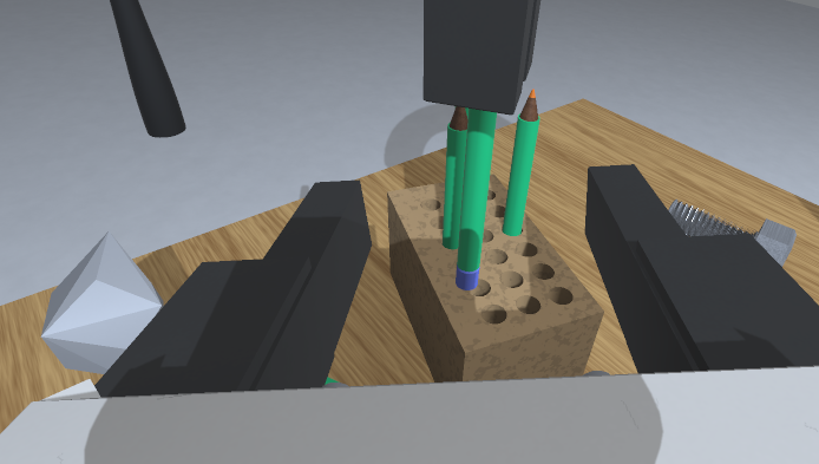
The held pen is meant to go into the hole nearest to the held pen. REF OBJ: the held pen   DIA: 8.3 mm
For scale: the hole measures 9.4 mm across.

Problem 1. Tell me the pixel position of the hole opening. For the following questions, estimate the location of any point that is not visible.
(478, 287)
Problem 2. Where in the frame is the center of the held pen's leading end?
(466, 284)
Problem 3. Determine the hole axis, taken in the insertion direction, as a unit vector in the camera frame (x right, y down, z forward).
[-0.07, 0.79, 0.61]
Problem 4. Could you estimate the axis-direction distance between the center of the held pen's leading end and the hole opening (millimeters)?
2.2 mm
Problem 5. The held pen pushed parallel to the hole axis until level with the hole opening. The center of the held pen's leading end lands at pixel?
(466, 288)
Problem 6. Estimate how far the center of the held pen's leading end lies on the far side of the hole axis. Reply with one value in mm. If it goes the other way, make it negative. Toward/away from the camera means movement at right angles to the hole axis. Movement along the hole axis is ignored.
-1.3
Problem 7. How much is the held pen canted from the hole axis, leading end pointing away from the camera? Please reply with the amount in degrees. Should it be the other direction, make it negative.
-1
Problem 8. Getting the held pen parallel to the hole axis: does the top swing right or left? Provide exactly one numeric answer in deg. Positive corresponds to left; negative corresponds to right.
0
